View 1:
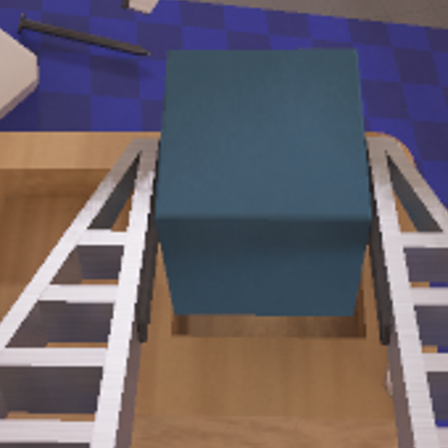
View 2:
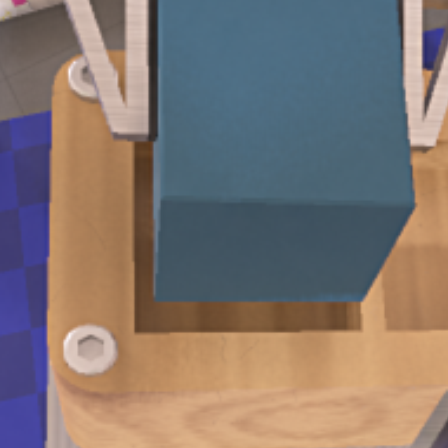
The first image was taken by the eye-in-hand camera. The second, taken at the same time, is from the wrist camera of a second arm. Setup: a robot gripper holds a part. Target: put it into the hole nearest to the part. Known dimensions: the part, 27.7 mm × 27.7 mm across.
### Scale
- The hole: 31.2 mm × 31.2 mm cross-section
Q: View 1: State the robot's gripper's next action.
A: It's lined up and straight, so slide it straight in.

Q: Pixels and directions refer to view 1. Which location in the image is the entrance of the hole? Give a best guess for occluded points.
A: [267, 248]

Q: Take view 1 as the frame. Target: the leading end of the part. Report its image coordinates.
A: [262, 236]

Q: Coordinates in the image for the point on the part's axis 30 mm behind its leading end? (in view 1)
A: [262, 136]

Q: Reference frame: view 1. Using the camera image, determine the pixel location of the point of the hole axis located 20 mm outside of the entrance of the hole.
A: [267, 189]

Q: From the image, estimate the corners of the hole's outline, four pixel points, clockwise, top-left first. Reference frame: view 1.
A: [180, 169], [353, 169], [366, 338], [171, 336]

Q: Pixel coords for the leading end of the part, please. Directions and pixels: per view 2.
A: [257, 208]

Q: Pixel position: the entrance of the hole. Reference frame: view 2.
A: [247, 228]

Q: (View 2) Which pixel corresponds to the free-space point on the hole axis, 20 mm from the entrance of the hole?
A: [262, 166]

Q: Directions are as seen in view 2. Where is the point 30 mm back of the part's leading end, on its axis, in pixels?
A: [284, 100]

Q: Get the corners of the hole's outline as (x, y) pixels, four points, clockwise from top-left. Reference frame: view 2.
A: [133, 126], [348, 135], [362, 331], [134, 333]

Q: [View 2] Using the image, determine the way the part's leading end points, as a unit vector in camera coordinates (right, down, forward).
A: [-0.28, 0.33, 0.90]

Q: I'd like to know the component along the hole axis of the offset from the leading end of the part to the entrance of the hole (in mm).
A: 5.7 mm

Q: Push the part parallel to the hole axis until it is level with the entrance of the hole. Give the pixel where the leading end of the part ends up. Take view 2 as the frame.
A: [253, 225]

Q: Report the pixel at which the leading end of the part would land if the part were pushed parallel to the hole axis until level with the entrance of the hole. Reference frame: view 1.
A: [262, 251]

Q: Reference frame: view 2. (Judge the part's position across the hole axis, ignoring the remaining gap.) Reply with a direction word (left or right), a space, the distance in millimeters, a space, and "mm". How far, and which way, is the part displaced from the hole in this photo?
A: right 0.7 mm

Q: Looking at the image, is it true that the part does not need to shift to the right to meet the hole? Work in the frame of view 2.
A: Yes
